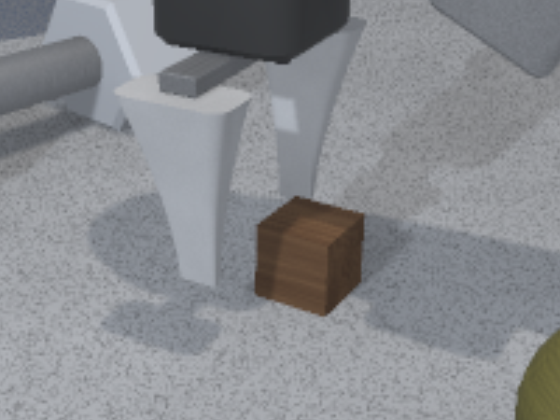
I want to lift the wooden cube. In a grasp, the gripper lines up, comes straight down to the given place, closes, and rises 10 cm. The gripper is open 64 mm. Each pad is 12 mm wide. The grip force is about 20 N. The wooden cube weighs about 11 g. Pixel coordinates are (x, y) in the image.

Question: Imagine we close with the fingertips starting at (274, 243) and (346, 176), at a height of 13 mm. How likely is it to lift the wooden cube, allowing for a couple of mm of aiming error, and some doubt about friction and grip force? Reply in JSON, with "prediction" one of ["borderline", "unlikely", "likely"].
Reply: {"prediction": "unlikely"}
